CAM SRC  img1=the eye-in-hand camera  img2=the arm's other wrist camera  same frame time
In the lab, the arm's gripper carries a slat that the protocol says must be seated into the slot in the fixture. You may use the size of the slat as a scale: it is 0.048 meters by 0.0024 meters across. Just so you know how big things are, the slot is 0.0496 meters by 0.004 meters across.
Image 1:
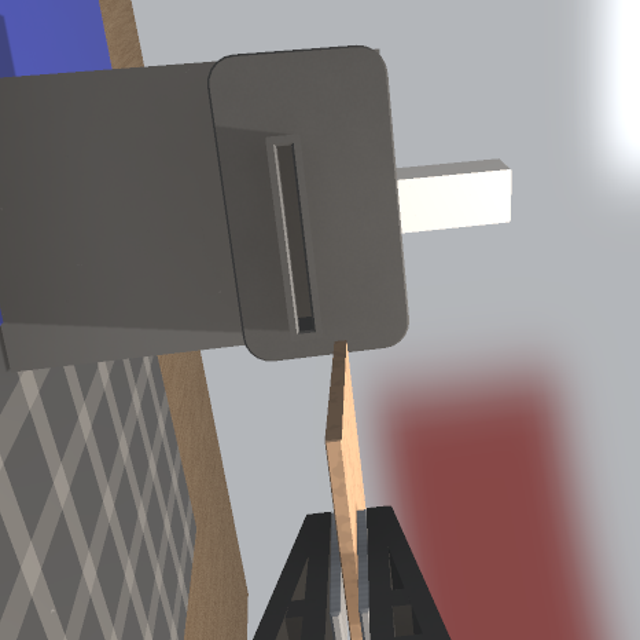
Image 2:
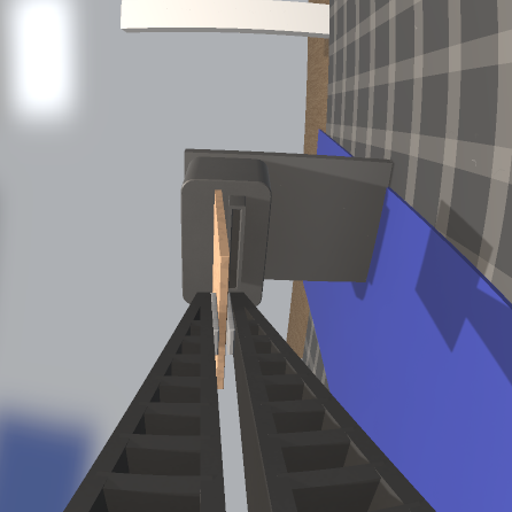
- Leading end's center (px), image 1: (353, 450)
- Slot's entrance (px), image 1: (295, 240)
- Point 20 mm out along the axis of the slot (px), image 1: (295, 250)
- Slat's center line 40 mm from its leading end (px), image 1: (351, 560)
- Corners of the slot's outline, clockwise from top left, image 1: (276, 146), (291, 144), (313, 330), (298, 331)
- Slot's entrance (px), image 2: (234, 251)
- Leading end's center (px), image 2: (216, 250)
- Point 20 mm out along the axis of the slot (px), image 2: (233, 273)
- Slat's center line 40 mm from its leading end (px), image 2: (221, 315)
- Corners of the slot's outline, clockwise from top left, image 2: (233, 210), (240, 210), (236, 288), (229, 288)
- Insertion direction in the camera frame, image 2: [0.08, -0.43, 0.90]
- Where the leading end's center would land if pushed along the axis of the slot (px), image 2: (223, 186)
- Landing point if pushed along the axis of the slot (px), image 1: (337, 372)
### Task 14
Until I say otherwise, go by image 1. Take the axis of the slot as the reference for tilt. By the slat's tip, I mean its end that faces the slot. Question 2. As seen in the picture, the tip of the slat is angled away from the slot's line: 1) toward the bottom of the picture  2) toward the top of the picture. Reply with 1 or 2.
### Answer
2
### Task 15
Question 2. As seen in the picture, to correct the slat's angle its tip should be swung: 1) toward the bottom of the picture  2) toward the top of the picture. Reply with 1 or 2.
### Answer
1
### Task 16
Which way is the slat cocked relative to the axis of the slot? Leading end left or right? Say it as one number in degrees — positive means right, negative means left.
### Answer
4.8
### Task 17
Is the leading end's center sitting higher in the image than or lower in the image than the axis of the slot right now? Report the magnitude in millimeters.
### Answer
Lower, 37 mm
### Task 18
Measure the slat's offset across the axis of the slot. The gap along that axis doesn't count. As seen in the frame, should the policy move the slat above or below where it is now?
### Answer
Above
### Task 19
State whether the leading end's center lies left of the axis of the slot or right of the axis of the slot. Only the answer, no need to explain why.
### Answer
Right
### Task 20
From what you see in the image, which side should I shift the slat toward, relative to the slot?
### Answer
The left
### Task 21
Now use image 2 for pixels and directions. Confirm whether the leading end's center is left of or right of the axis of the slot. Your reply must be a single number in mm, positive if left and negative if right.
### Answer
8
